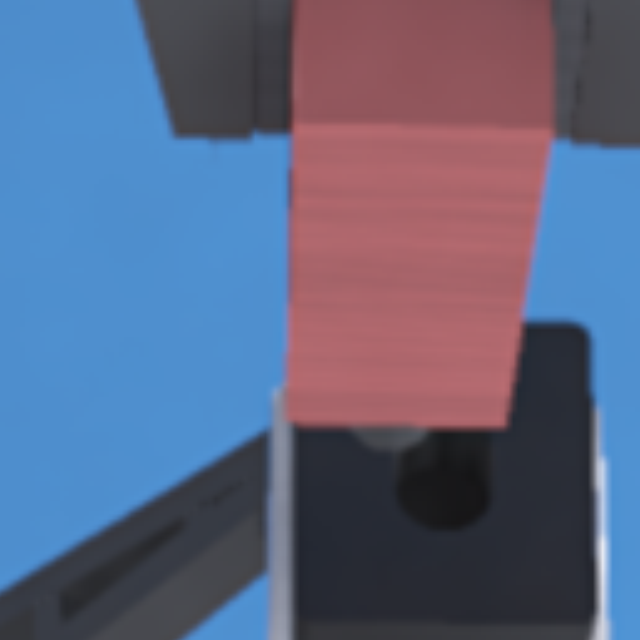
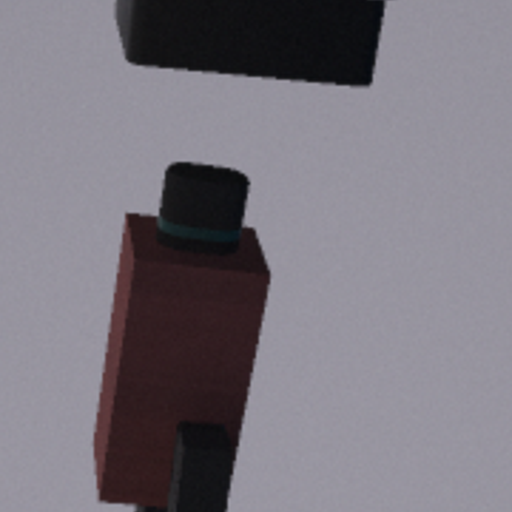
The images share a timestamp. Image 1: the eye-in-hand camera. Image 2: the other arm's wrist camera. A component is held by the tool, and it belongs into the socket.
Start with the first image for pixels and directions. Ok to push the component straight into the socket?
No. Tilt the component's back end 2 degrees away from the camera, pivoting on its tip. Move the component 4.0 mm right and 2.4 mm away from the camera. Then push it straight in.
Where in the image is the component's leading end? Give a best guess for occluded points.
[388, 392]
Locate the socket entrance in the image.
[444, 468]
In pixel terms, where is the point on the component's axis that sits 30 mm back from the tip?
[417, 72]
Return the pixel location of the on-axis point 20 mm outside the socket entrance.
[464, 279]
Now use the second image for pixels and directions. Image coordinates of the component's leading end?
[208, 173]
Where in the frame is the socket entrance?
[238, 48]
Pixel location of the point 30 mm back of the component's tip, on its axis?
[163, 439]
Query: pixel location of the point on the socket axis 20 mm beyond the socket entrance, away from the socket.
[213, 241]
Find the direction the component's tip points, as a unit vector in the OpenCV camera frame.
[0.17, -0.85, -0.49]
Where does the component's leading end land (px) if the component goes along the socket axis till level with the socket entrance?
[223, 57]
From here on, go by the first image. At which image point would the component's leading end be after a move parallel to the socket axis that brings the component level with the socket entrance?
[381, 494]
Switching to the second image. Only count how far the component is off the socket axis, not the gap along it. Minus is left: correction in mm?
1.4 mm
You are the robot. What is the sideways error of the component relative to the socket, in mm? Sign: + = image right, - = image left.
-1.4 mm
